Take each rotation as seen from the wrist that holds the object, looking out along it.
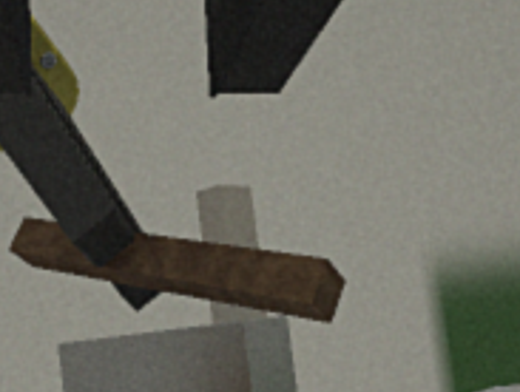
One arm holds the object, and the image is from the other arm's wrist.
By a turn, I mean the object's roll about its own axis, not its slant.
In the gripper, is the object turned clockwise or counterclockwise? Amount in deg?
Clockwise, 9.2°
